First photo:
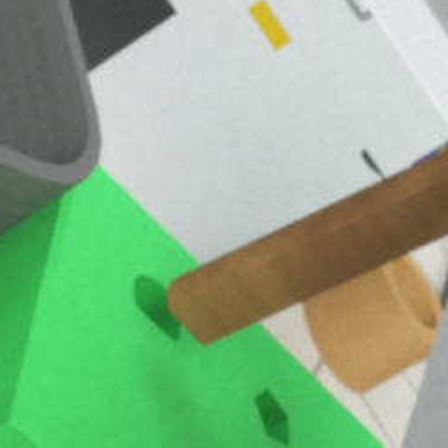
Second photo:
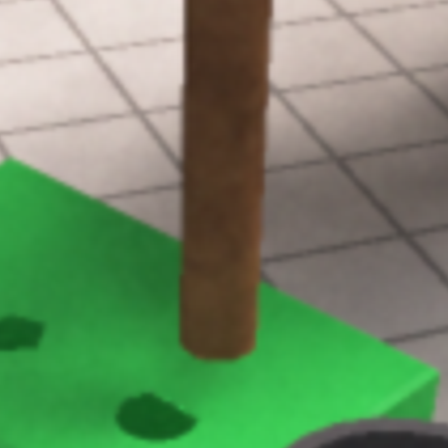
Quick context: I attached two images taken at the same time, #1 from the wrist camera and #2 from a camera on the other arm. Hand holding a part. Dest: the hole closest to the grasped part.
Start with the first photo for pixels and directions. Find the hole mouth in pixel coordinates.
[158, 308]
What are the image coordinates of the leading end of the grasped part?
[185, 313]
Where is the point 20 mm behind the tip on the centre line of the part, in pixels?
[319, 251]
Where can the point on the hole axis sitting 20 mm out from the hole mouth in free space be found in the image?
[277, 234]
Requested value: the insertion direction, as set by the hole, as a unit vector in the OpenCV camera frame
[-0.82, 0.54, 0.20]
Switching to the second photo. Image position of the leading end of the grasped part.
[217, 346]
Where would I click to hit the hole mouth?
[156, 415]
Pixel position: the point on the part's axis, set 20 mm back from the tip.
[222, 187]
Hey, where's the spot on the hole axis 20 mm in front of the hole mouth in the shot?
[154, 272]
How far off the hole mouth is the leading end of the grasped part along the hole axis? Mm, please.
7 mm
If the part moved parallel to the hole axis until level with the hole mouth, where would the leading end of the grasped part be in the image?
[217, 395]
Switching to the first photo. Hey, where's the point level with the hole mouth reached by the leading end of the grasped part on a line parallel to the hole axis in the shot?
[140, 341]
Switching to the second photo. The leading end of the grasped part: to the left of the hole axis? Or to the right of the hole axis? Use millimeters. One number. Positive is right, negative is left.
+7
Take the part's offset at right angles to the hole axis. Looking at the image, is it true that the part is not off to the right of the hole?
No
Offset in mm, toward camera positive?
-4 mm
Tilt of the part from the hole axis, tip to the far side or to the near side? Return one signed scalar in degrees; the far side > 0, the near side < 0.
-6.3
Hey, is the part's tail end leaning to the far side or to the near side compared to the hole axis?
Far side
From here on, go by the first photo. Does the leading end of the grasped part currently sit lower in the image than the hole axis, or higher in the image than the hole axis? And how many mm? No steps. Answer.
2 mm lower
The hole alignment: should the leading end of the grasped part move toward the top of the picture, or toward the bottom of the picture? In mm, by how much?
2 mm up
